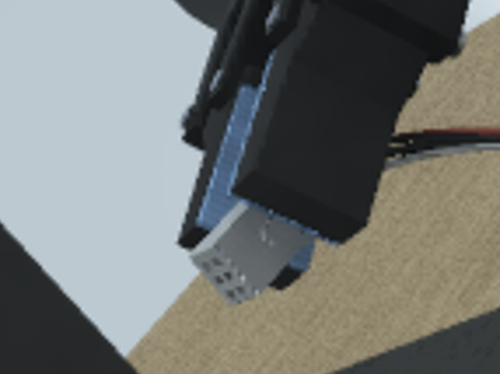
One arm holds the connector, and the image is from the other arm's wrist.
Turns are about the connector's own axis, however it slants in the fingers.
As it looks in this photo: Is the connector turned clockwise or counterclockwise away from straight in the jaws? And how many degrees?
9° clockwise
